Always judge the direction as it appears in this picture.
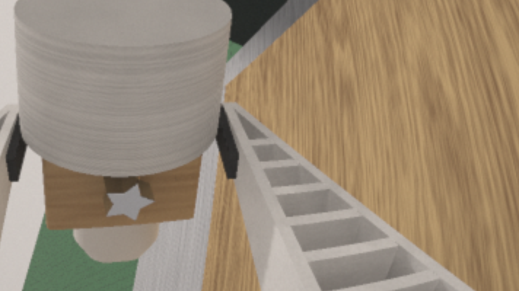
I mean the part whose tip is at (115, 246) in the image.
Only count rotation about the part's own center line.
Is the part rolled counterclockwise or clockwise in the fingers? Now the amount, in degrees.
8° counterclockwise

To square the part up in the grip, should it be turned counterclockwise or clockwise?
Clockwise
